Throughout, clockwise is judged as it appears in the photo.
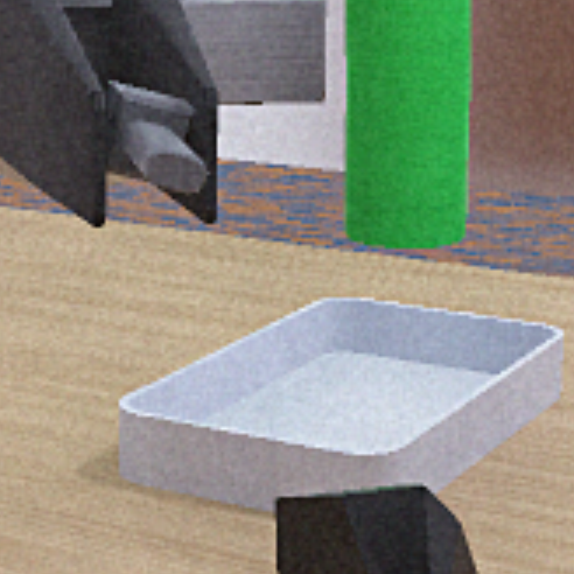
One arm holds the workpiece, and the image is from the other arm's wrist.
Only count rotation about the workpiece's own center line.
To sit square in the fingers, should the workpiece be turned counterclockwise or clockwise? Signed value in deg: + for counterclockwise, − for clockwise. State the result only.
+16
